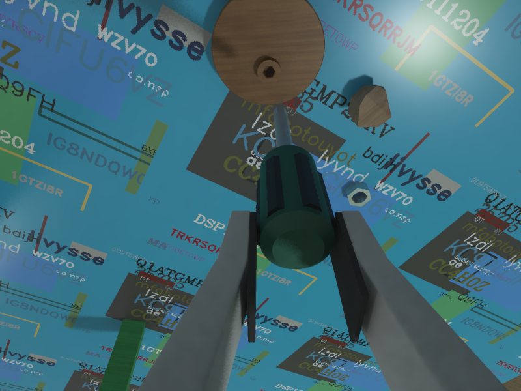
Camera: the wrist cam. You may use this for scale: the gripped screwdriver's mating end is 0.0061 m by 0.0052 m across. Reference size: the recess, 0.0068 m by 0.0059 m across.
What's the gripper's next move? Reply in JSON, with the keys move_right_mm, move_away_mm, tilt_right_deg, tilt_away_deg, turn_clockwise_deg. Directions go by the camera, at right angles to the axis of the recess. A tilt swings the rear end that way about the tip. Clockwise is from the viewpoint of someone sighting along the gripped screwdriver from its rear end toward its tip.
{"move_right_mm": -3.8, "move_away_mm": -3.3, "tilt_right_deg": 0, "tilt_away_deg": 5, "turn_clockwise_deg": -5}
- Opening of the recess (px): [269, 72]
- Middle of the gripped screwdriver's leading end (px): [279, 111]
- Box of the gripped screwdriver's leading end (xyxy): [273, 105, 286, 116]
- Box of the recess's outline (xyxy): [263, 66, 274, 77]
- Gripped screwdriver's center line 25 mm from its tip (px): [282, 131]
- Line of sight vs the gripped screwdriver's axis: 19.2°
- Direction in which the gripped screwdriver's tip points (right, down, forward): [0.00, -0.54, 0.84]
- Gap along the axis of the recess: 46.4 mm
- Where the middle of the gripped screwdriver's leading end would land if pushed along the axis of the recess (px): [276, 77]
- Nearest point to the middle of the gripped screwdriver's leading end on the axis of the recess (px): [271, 105]
